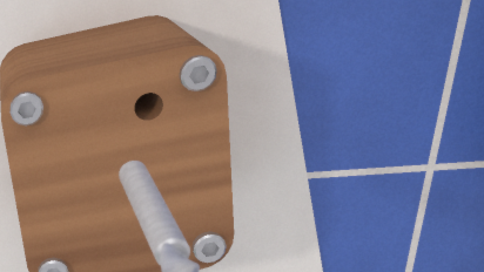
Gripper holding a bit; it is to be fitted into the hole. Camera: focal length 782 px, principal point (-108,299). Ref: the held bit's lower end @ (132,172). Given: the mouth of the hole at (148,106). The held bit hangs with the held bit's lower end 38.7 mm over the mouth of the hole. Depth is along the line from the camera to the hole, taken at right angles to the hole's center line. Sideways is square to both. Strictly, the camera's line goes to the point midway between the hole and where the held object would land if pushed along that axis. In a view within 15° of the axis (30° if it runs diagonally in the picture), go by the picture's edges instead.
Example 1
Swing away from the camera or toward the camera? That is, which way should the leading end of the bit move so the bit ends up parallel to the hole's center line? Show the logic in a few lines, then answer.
Leading end at (132,172)
30 mm back along its center line: (175,259)
If it were straight, that would be at (170,249)
The difference has a component of 11.5 px away from the camera
At about 7.06 px/mm, that's 11.5 / 7.06 = 1.6 mm
Its tail end leans asin(1.6 / 30) = 3° that way, so its leading end points toward the camera
So: Away
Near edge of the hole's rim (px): (141,95)
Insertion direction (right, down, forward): [0.11, -0.47, 0.88]
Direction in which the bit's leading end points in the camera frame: [0.08, -0.51, 0.86]
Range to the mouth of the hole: 17.0 cm
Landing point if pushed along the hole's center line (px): (101,111)
